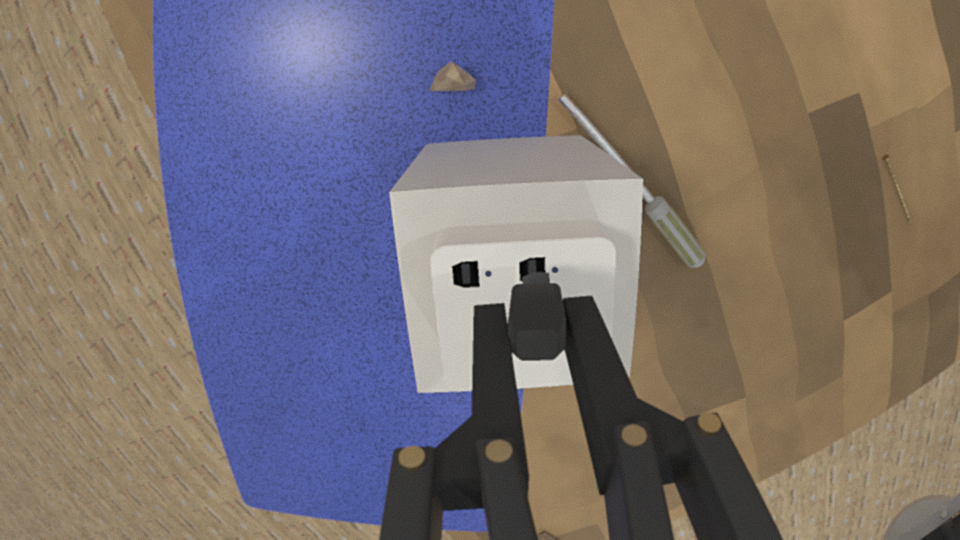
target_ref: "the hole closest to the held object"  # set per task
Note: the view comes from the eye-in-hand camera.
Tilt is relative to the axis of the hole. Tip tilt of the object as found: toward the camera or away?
As found, the tip is tilted 6° away from the camera.
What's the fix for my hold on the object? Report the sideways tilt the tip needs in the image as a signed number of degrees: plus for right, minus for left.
-4°
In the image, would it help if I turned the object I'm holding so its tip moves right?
No
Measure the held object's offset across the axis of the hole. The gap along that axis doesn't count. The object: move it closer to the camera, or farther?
Farther
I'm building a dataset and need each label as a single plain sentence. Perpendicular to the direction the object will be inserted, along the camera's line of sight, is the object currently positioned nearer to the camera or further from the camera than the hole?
It is positioned nearer to the camera.
